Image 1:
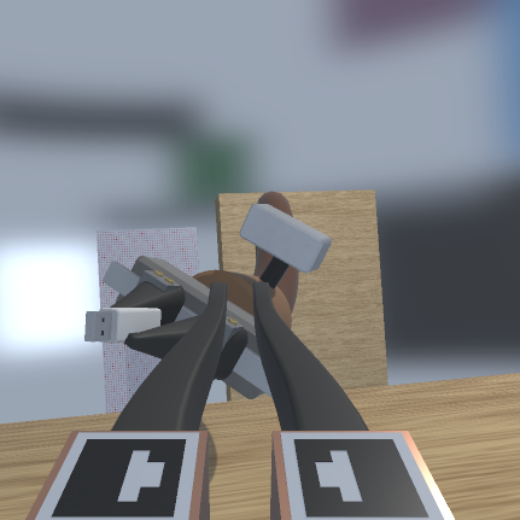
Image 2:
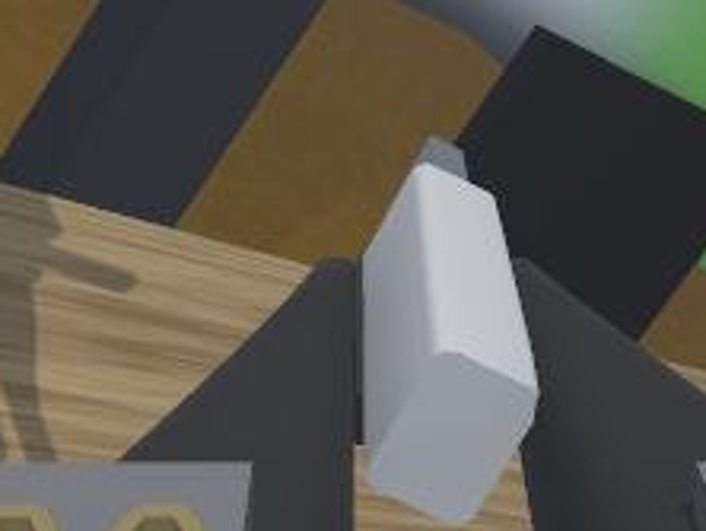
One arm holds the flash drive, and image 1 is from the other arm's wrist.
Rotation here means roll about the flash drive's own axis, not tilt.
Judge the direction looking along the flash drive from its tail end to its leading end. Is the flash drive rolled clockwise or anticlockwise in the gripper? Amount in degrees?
28° clockwise

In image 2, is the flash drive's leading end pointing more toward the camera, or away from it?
away

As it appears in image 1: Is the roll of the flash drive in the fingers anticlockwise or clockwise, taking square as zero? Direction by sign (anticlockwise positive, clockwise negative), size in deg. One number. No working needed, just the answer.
+28

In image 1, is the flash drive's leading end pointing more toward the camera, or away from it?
toward
